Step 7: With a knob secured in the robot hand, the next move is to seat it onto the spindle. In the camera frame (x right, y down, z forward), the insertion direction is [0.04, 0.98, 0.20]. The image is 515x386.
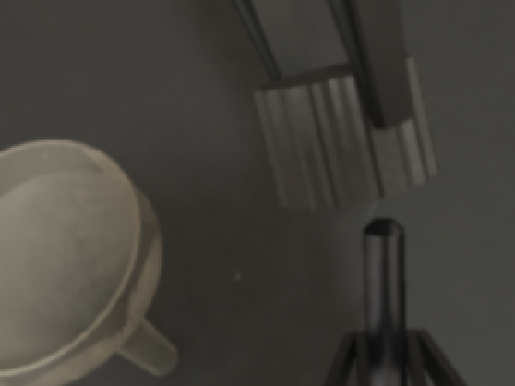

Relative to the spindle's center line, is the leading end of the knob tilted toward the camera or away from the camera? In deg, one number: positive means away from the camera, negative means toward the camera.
-1
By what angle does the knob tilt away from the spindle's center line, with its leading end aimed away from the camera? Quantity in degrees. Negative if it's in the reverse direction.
-1
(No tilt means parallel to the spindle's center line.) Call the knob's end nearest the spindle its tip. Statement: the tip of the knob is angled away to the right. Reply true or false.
true
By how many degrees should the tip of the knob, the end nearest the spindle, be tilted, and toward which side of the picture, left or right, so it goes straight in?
11° to the left
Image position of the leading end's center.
(359, 184)
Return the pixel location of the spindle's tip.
(383, 220)
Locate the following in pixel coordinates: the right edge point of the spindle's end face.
(394, 220)
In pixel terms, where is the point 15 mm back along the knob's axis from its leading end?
(336, 82)
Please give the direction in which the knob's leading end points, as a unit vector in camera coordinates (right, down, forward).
[0.22, 0.96, 0.17]
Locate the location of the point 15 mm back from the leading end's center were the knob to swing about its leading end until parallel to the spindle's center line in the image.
(355, 80)
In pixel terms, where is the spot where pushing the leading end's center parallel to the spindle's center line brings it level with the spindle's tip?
(360, 218)
